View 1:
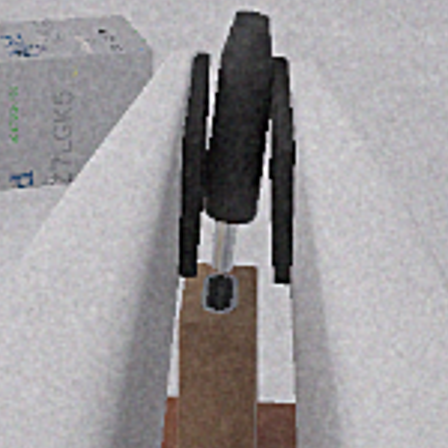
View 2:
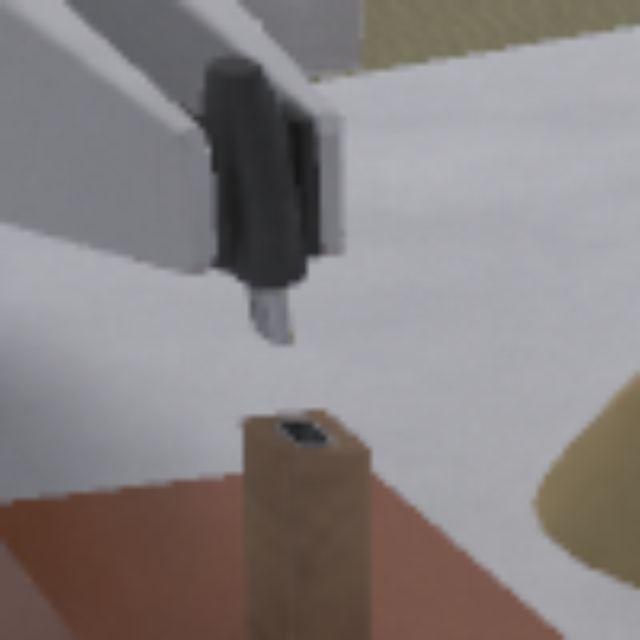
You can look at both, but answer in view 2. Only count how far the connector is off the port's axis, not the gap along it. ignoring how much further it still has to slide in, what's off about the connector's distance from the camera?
it's too far

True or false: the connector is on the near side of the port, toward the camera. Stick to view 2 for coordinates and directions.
False

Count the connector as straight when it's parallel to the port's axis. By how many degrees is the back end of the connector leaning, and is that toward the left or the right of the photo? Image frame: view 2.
6.7°, toward the left.

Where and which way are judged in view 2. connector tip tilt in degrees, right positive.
6.7

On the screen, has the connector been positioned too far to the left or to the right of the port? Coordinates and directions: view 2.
It has been positioned too far to the left.

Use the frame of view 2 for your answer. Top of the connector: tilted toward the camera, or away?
Toward

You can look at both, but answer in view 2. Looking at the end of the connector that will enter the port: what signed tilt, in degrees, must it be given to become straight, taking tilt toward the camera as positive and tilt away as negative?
2.5°
